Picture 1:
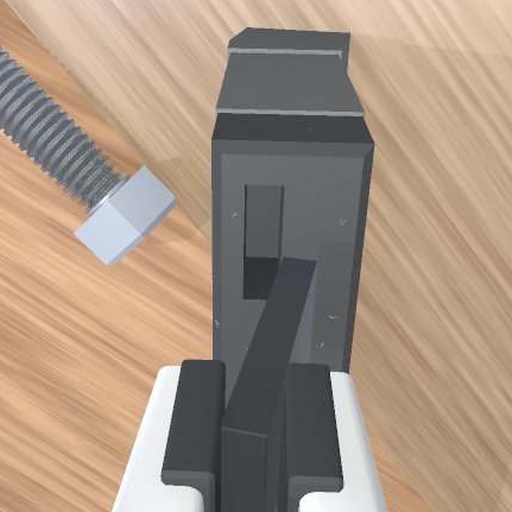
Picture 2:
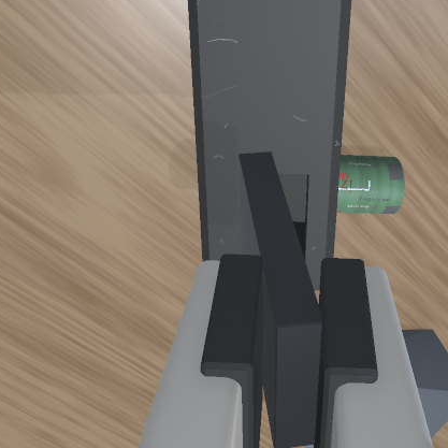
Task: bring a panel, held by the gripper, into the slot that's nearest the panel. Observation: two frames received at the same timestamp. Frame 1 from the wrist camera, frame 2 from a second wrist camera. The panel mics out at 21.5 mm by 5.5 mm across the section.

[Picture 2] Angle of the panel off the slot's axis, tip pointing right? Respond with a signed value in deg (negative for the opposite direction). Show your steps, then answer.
Tip at (255, 205)
30 mm back along its center line: (284, 332)
If it were straight, that would be at (238, 336)
The difference has a component of 44.9 px right
At about 7.48 px/mm, that's 44.9 / 7.48 = 6.0 mm
Its tail end leans asin(6.0 / 30) = 12° that way, so its tip points left
Final answer: -12
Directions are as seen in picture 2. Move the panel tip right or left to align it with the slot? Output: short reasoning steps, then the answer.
Tip at (255, 205), slot at (289, 223)
Gap along the axis ≈ 7.1 mm
Pushed straight in, it lands at (257, 182)
Its miss has a component of 35.1 px left
Scale that way ≈ 5.29 px/mm
Offset = 35.1 / 5.29 = 6.6 mm
Final answer: right
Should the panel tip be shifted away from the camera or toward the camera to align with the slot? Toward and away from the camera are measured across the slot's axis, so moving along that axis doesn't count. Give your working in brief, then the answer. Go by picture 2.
Picture 2: tip at (255, 205), slot at (289, 223)
Picture 1: tip at (296, 312), slot at (262, 245)
Let g be the gap along the axis, d the offset away from picture 2's camera, and s the offset to the right in picture 2
s ≈ -6.6 mm
In picture 2 it looks -2.9 mm out along the axis: 0.6 g + 0.8 d + 0.04 s = -2.9
In picture 1 it looks 11.4 mm out along the axis: 0.47 g - 0.88 d - 0.06 s = 11.4
Solving: g = 7.2 mm, d = -8.7 mm
Final answer: away
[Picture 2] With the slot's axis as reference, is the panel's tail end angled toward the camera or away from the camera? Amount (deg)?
toward, 1°
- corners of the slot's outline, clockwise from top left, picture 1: (244, 184), (284, 185), (279, 300), (242, 299)
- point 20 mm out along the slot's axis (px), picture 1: (261, 309)
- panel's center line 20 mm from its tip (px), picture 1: (274, 390)
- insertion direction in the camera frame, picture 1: [0.04, -0.45, 0.89]
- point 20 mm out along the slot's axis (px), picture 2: (287, 297)
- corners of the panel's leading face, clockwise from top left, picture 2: (238, 153), (271, 151), (270, 252), (240, 255)
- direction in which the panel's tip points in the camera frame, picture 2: [-0.16, -0.46, 0.88]
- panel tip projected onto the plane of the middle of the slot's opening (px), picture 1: (295, 290)
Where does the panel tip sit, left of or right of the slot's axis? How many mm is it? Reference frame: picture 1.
right, 5.6 mm
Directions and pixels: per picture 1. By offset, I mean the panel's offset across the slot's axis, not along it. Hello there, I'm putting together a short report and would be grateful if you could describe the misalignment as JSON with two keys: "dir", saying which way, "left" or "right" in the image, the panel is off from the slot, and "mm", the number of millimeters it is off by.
{"dir": "right", "mm": 5.6}
